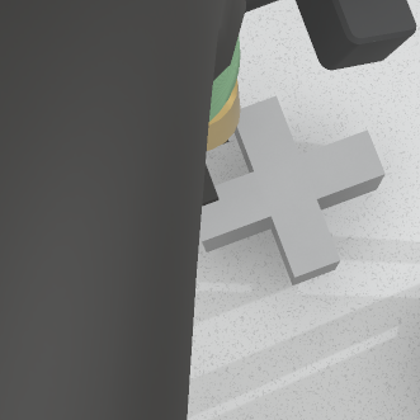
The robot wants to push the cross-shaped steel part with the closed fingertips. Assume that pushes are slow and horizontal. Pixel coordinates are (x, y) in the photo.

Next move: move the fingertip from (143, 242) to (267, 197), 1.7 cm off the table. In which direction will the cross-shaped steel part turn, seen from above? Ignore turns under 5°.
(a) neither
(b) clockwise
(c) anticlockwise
a
